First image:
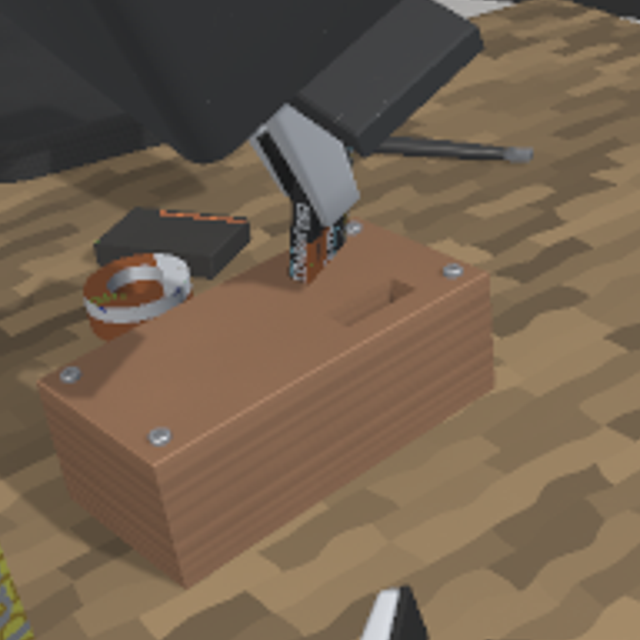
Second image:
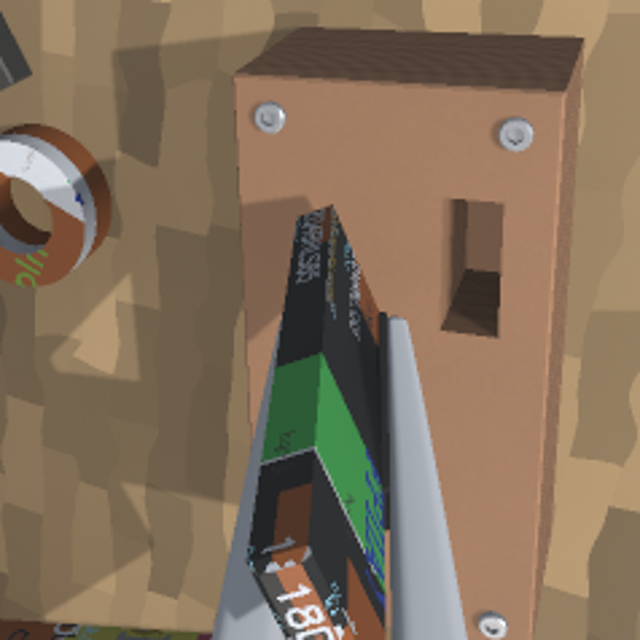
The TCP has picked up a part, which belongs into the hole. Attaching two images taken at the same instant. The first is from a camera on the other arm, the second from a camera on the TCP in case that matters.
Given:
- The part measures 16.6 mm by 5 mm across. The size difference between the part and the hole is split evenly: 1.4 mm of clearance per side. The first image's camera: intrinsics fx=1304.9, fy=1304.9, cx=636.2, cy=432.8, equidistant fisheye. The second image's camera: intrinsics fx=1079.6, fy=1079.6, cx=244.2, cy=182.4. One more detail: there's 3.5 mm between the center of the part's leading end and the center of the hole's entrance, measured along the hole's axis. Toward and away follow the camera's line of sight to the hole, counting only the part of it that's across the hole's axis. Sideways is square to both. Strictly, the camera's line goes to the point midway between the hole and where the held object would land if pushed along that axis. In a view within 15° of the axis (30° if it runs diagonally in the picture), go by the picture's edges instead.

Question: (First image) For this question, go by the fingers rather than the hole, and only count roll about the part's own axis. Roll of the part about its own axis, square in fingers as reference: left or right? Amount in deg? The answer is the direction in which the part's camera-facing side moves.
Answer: Right, 21°
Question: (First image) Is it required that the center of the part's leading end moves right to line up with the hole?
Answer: Yes
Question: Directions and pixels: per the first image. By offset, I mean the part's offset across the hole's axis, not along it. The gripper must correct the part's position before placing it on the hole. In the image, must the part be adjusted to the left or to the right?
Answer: To the right
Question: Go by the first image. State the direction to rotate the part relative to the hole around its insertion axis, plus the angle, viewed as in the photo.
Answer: clockwise, 21°
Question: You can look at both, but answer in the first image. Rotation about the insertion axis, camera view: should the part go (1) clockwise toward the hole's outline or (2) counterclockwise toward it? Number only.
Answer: 1
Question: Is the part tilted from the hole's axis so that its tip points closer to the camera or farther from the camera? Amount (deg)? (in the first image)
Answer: Farther, 12°
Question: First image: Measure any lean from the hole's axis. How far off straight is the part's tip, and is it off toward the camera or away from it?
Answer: 12°, away from the camera
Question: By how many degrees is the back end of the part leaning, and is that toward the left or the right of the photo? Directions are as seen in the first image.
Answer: 8°, toward the right.
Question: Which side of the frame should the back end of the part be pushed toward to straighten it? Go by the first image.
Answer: Left
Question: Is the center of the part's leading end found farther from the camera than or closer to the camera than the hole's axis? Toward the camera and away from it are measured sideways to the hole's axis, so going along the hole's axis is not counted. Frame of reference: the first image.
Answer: Farther
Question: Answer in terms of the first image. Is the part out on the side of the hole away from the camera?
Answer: Yes
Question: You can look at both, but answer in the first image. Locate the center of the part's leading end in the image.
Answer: [317, 261]
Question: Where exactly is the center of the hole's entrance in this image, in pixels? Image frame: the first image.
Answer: [370, 301]
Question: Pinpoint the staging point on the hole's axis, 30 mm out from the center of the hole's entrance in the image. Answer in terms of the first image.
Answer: [357, 170]
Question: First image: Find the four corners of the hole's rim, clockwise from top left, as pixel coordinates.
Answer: [322, 314], [391, 277], [417, 289], [347, 327]
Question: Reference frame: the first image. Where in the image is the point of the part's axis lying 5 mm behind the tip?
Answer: [318, 243]
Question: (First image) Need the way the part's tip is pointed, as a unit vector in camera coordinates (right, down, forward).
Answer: [-0.21, 0.67, 0.71]
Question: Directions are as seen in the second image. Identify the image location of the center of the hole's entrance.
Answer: [470, 269]
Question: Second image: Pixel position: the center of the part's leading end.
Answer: [338, 261]
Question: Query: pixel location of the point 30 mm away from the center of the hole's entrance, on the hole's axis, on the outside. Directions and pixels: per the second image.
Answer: [423, 383]
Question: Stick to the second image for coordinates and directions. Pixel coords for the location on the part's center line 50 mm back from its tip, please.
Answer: [325, 499]
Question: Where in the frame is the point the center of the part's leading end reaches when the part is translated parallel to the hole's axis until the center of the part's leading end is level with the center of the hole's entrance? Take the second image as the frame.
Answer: [345, 251]
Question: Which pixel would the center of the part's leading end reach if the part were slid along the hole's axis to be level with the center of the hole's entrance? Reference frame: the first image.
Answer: [319, 275]
